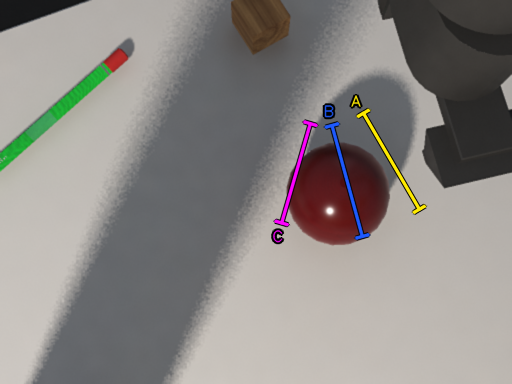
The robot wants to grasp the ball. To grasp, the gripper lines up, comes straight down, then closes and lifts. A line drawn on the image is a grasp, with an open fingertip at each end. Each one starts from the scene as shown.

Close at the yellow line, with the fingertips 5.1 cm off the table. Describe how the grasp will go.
The fingers miss it, and close on air.

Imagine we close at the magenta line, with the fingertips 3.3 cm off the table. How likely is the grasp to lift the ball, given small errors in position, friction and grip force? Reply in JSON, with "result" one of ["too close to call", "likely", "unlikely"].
{"result": "unlikely"}
